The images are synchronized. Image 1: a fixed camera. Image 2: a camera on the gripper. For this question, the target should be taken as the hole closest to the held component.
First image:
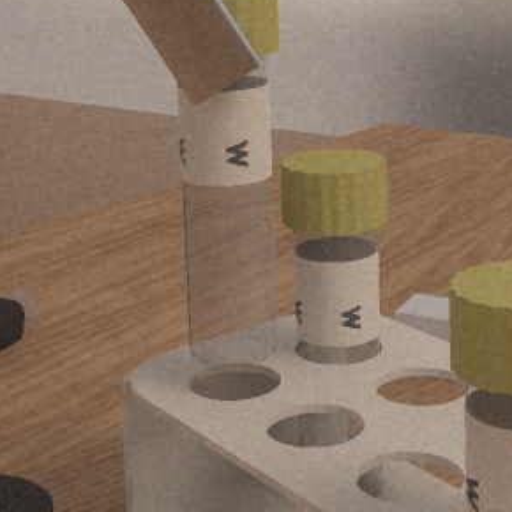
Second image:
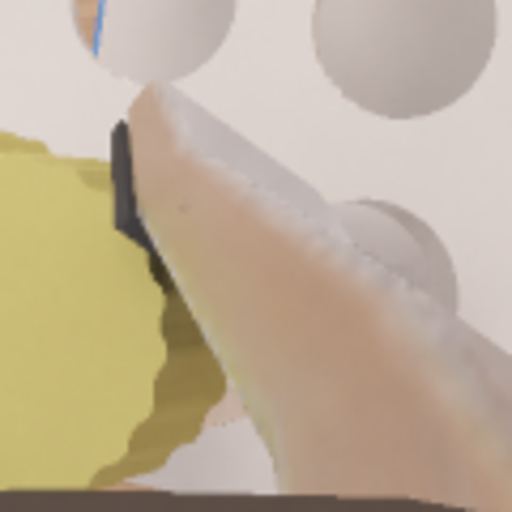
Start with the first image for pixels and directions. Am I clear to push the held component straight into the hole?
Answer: Yes. It's lined up and straight, so slide it straight in.
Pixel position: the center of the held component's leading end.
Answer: [234, 351]
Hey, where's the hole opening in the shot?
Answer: [235, 381]
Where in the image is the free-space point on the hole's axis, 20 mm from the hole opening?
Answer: [231, 293]
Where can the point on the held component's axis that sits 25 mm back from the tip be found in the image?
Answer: [229, 240]
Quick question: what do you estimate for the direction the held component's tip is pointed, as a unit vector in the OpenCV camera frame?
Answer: [0.03, 0.98, 0.17]
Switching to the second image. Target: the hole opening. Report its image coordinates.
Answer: [364, 294]
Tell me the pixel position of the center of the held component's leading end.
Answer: [344, 295]
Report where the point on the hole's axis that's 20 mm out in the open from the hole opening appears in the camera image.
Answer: [306, 299]
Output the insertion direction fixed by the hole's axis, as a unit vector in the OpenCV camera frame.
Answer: [0.40, 0.07, 0.91]
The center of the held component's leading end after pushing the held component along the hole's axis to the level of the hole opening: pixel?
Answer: [363, 294]
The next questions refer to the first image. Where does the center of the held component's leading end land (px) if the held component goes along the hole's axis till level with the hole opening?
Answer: [235, 381]
